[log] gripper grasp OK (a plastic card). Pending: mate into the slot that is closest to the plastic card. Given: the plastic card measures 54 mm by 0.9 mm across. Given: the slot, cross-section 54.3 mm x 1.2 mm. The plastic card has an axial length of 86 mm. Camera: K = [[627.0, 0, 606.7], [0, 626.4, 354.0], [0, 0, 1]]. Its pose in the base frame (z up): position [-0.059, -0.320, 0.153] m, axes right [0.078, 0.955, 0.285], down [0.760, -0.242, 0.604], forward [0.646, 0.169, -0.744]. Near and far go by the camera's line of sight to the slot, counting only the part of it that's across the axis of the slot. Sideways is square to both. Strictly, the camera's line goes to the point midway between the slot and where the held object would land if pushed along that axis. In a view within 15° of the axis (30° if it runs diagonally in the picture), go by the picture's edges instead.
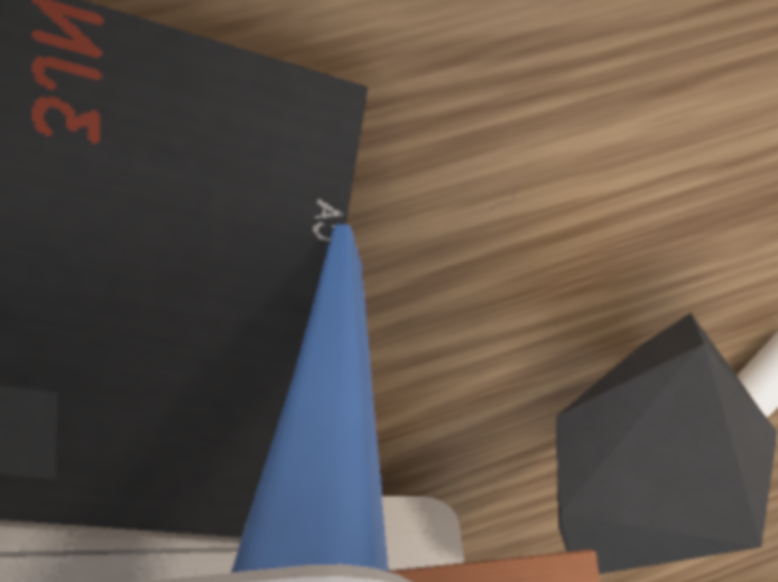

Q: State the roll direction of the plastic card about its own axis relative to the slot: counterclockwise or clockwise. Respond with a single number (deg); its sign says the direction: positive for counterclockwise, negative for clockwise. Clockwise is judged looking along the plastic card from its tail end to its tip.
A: -7
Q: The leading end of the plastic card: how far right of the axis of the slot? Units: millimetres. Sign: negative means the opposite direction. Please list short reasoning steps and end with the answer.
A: Tip at (133, 529), slot at (136, 551)
Gap along the axis ≈ 4.1 mm
Pushed straight in, it lands at (133, 543)
Its miss has a component of 1.7 px left
Scale that way ≈ 6.89 px/mm
Offset = 1.7 / 6.89 = 0.2 mm
So: -0.2
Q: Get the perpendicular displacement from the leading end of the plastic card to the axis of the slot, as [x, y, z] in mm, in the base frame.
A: [0.3, 0.7, 1.9]
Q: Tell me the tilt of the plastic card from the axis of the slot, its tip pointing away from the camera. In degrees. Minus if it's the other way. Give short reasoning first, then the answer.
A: Tip at (133, 529)
50 mm back along its center line: (149, 269)
If it were straight, that would be at (117, 300)
The difference has a component of 39.7 px farther from the camera
At about 3.65 px/mm, that's 39.7 / 3.65 = 10.9 mm
Its tail end leans asin(10.9 / 50) = 13° that way, so its tip points closer to the camera
So: -13
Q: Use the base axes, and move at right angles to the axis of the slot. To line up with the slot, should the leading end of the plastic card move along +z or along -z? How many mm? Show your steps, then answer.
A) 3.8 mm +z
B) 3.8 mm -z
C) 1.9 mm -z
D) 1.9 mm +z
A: Move right ≈ 0.2 mm, along [0.42, 0.87, -0.26]
Move farther from the camera ≈ -2.0 mm, along [-0.11, -0.24, -0.97]
z: 0.2 × -0.26 + -2.0 × -0.97 = 1.9 mm
So: D
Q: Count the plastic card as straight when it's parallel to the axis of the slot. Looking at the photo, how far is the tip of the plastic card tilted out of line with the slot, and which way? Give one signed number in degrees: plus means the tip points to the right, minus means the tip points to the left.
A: -5°
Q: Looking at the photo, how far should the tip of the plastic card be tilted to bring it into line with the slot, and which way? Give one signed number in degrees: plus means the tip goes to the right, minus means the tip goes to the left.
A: 5°
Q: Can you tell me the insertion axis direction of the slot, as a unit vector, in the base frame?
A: [0.90, -0.43, 0.00]
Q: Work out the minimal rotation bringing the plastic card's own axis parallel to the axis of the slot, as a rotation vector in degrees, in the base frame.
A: [6, 12, 1]
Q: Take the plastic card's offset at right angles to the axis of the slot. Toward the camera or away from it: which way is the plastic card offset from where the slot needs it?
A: Away
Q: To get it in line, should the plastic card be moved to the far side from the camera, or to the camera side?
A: To the camera side, 2.0 mm.
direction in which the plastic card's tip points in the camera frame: [-0.29, 0.91, 0.31]
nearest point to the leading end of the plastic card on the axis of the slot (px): (135, 537)
